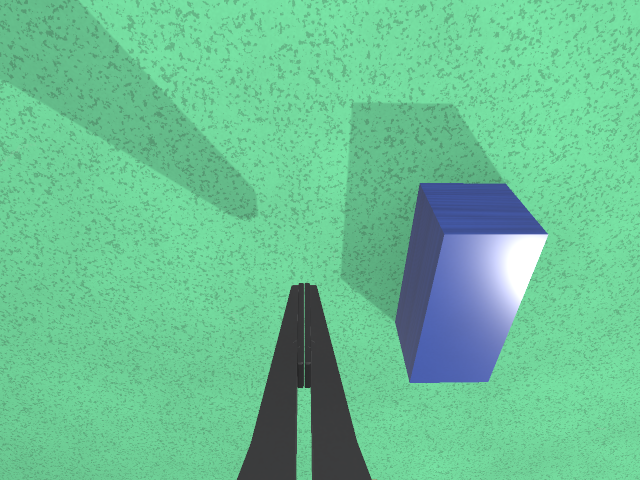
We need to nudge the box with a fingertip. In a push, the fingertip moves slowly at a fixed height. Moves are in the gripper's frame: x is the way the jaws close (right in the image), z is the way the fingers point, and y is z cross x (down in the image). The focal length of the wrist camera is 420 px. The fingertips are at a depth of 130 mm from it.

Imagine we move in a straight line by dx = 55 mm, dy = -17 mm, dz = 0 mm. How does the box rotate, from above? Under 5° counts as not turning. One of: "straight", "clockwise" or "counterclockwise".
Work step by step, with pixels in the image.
The push goes from (304, 294) to (492, 250).
In the image, it goes mostly right.
The center of mass is at (455, 287). Projected to the push's height, it's at (462, 303).
The push's line passes above the center of mass.
Pushing right, above the center of mass, turns it clockwise.
Answer: clockwise

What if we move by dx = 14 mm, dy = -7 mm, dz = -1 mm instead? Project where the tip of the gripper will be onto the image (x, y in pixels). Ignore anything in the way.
(350, 281)
